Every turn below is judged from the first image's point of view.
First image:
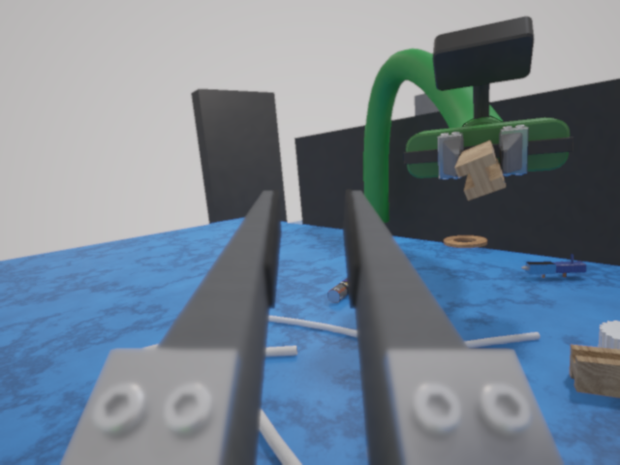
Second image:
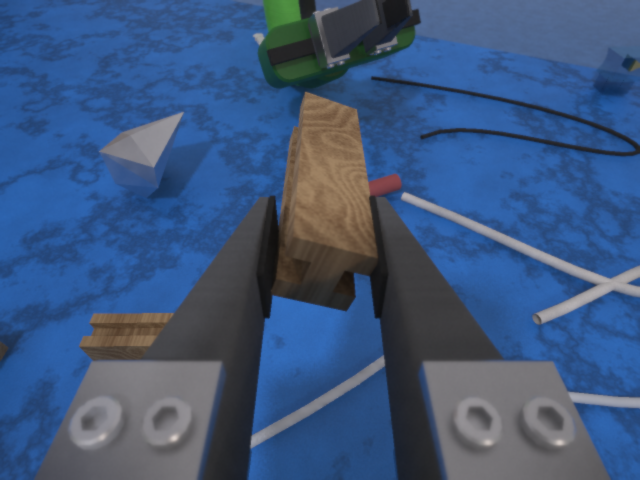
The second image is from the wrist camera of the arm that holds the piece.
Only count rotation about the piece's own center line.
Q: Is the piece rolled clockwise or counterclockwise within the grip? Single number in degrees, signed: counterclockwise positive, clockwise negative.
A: 19
